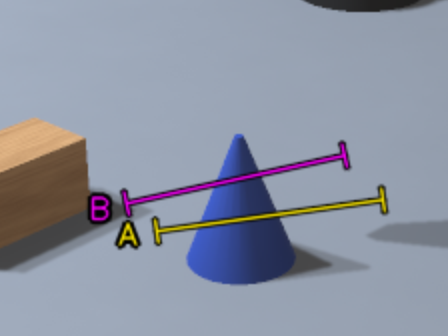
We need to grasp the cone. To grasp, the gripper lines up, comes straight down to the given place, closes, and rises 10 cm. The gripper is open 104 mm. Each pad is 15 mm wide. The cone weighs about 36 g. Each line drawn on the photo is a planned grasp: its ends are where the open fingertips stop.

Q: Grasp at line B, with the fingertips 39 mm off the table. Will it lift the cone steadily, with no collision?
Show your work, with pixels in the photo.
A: Open fingertips: (126, 203) and (344, 155)
Way in: clear.
The fingers overlap it by 20 mm from their tips.
Width at the pads: 18 mm
Once gripped, the pads press on it about 20° from head-on.
Weight: about 36 g
Center of mass: (240, 225), 0 mm horizontally from the middle of where it's gripped
The pads can hold that.
Answer: Yes
